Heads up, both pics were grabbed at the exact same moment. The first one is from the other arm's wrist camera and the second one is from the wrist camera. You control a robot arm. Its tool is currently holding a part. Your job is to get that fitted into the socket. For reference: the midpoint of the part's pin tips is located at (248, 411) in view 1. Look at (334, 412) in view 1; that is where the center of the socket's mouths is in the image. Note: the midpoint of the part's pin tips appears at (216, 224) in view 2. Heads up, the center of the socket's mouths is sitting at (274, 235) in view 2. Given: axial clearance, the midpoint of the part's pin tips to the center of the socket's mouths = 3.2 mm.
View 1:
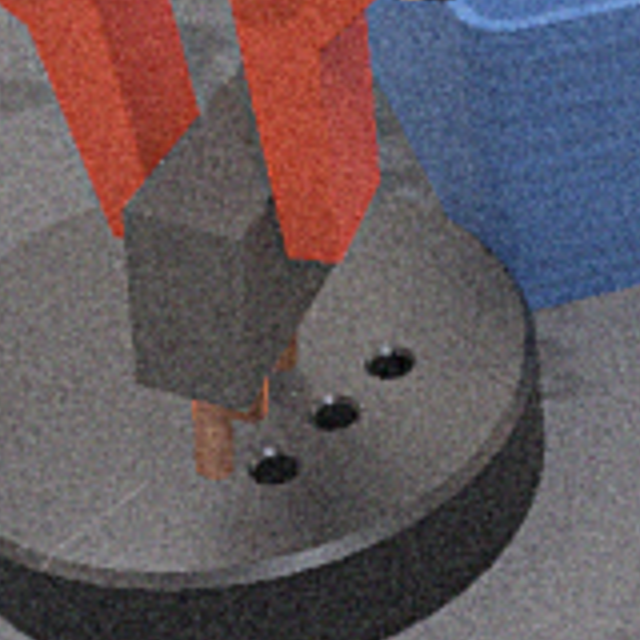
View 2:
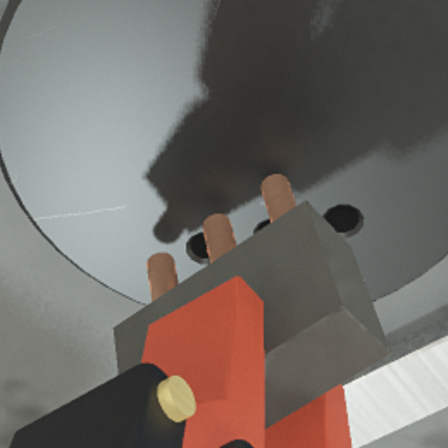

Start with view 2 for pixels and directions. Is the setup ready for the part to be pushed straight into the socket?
Not yet. Tilt the part's tail end 11 degrees left and 4 degrees towards the camera, pivoting on its leading end. Twist it 22 degrees clockwise, as seen from its tail end. Shift the part 9.7 mm right and 4.4 mm away from the camera. Then guide it straight in.
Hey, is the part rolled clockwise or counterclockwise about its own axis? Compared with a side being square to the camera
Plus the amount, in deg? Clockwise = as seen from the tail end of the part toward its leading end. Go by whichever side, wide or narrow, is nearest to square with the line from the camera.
counterclockwise, 26 degrees
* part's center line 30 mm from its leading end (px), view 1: (245, 202)
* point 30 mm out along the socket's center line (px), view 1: (290, 215)
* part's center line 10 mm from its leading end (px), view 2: (226, 265)
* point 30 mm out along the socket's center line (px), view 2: (276, 357)
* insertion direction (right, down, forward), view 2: [0.00, -0.56, 0.83]
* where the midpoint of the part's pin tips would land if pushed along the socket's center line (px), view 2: (217, 213)
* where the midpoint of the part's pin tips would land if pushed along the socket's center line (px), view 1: (253, 430)
